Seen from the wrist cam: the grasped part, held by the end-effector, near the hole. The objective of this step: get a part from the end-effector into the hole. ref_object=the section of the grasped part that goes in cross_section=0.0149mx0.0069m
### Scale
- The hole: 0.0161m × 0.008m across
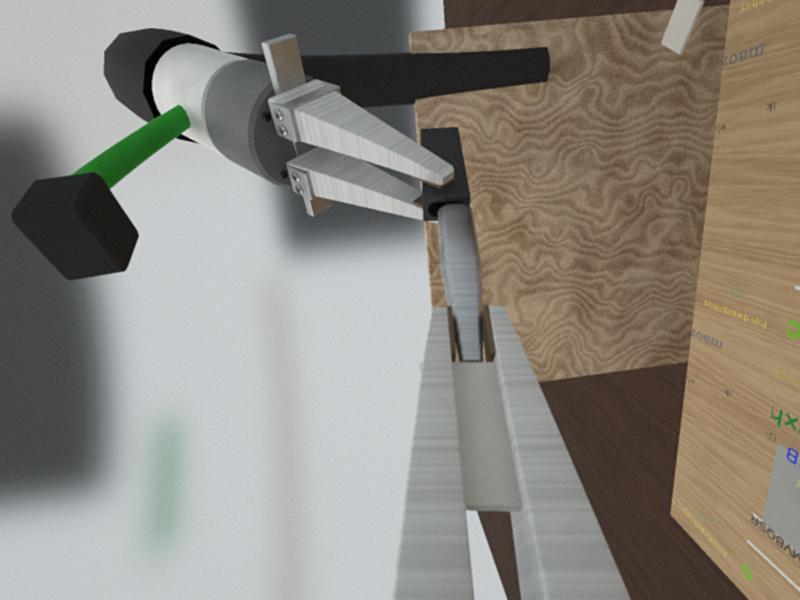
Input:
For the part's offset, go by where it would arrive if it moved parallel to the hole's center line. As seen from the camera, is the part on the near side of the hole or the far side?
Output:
near
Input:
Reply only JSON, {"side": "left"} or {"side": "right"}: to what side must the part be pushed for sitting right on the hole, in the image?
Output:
{"side": "left"}
